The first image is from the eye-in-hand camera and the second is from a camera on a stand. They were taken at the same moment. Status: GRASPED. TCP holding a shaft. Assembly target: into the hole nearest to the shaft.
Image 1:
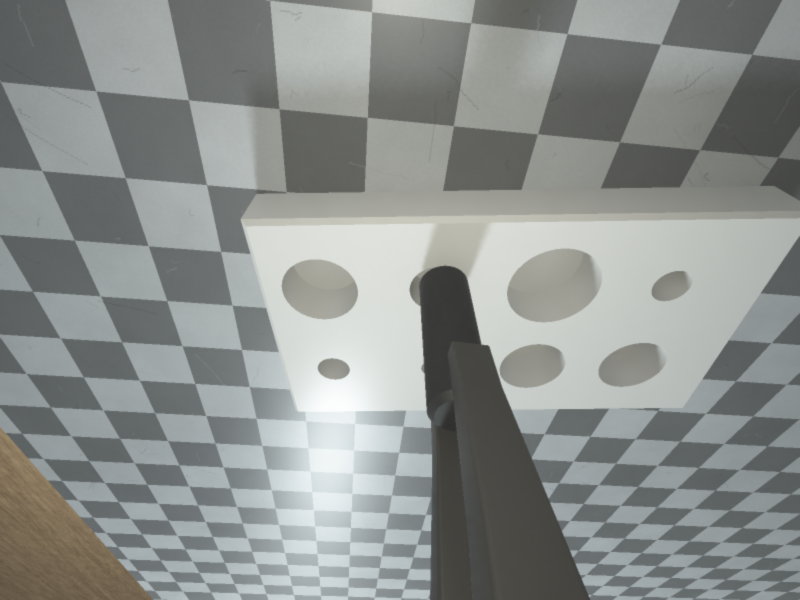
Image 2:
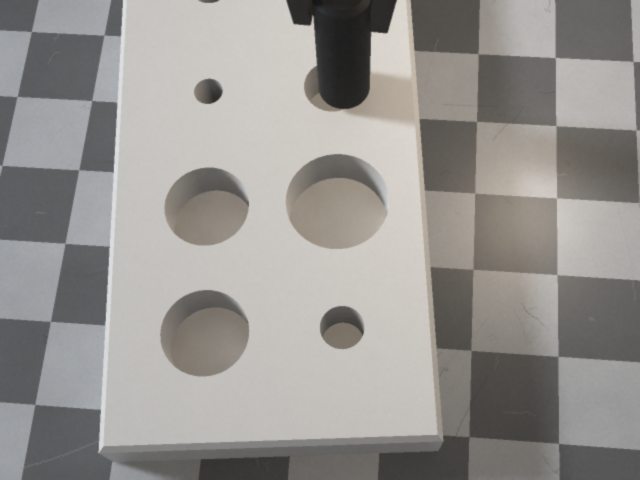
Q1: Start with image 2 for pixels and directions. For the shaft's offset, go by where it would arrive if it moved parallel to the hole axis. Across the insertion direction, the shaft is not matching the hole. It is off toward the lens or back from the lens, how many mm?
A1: Toward the lens, 2.3 mm.
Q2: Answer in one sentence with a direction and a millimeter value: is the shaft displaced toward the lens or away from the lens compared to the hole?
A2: It is displaced 2.3 mm toward the lens.
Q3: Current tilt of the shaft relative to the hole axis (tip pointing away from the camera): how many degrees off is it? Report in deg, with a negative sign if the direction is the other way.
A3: 0
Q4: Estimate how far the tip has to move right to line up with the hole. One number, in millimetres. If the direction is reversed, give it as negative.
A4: -4.2
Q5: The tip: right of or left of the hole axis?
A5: right
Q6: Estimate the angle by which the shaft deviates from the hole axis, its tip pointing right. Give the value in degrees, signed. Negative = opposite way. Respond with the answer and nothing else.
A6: 0
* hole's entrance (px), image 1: (436, 289)
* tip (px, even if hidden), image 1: (443, 282)
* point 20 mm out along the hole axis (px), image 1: (440, 322)
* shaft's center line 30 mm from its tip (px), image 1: (450, 335)
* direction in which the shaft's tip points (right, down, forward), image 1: [0.00, -0.63, 0.78]
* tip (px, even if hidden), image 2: (344, 89)
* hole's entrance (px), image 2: (332, 85)
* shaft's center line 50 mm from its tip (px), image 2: (342, 11)
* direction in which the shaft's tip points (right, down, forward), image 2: [0.04, 0.36, 0.93]
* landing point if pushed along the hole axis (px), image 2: (344, 90)
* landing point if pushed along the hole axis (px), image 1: (442, 281)
